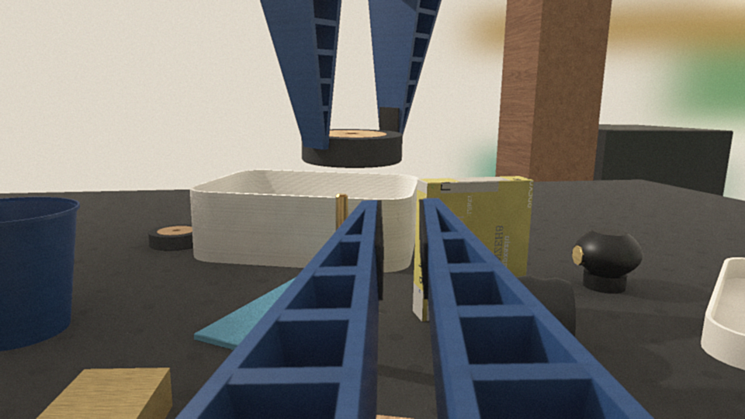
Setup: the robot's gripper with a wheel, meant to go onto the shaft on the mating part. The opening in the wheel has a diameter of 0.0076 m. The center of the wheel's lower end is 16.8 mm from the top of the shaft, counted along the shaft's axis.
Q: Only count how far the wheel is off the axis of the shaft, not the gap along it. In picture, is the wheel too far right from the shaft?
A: Yes
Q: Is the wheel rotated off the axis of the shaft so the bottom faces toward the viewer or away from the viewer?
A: Away
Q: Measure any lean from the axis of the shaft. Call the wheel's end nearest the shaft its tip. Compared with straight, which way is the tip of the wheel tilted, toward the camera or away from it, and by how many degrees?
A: Away from the camera, 2°
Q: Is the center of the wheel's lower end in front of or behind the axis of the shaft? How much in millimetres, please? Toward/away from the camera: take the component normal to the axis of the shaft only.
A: Hard to tell from this view: somewhere between 0.0 mm and 13.0 mm behind. I'd look again from closer, or from another side.
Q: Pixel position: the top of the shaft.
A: (341, 193)
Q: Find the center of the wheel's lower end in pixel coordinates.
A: (352, 160)
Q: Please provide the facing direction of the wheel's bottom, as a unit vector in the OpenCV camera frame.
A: [-0.02, 0.97, 0.24]
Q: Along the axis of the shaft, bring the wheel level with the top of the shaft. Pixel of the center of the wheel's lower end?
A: (351, 192)
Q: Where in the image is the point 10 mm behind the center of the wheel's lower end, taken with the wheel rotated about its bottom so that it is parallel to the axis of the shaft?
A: (352, 140)
